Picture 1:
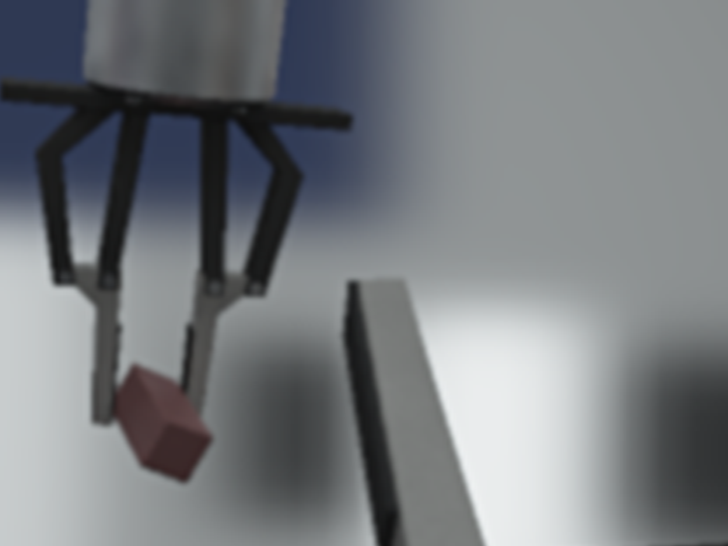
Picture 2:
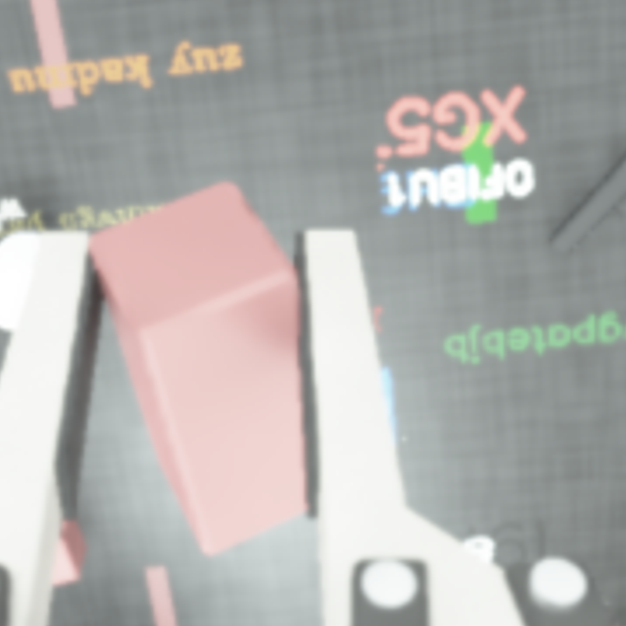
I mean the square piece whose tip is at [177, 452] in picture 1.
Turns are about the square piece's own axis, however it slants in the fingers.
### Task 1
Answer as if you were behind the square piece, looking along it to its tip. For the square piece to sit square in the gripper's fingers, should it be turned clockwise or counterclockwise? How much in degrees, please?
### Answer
clockwise, 23.8 degrees
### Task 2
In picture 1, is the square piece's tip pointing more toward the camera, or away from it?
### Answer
toward
